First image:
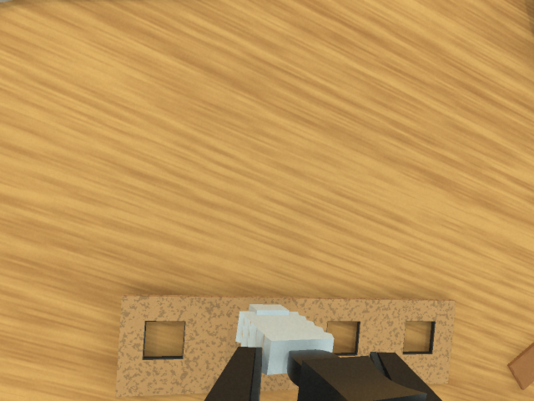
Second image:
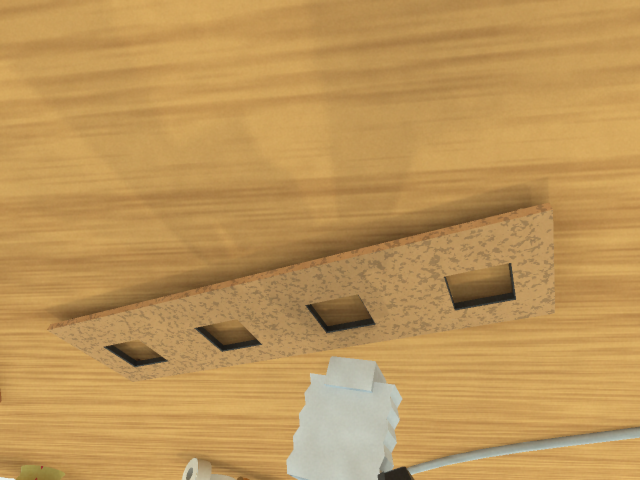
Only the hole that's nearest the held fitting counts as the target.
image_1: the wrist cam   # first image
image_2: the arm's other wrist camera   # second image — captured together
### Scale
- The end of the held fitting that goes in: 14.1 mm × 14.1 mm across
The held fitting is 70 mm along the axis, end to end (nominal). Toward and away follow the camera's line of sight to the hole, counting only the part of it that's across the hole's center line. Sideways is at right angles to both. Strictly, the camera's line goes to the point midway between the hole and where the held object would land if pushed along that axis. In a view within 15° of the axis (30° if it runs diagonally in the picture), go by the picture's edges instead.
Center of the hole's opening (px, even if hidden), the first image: [258, 339]
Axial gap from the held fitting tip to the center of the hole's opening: 11 mm

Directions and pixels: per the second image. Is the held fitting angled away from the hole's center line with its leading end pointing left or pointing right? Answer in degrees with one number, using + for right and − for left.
+11.6

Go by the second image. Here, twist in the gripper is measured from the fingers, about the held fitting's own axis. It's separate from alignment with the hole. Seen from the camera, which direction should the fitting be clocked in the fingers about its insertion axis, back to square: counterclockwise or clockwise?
counterclockwise
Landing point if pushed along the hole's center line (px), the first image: [258, 310]
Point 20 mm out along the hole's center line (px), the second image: [340, 378]
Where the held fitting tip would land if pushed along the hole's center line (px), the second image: [358, 335]
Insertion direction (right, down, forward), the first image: [-0.19, -0.05, 0.98]
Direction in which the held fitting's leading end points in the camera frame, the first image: [-0.41, -0.02, 0.91]

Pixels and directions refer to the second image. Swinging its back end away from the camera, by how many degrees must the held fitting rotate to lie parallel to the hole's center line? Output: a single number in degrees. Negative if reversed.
-6.9

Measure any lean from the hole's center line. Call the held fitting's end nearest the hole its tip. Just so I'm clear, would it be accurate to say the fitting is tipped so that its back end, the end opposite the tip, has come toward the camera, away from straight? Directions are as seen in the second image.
No
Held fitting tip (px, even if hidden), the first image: [262, 320]
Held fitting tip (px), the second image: [359, 367]

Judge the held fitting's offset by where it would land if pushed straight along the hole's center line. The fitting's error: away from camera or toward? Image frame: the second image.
Away from the camera.

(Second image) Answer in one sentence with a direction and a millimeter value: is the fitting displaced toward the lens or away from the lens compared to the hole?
It is displaced 12 mm away from the lens.
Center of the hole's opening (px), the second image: [341, 315]
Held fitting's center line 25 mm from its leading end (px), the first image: [291, 346]
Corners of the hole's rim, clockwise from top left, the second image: [306, 305], [357, 295], [374, 324], [327, 332]

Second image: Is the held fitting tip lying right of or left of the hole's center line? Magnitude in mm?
5 mm right
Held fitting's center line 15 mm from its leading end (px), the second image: [349, 418]

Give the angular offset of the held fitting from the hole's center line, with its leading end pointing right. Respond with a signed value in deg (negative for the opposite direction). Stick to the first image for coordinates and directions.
-13.0
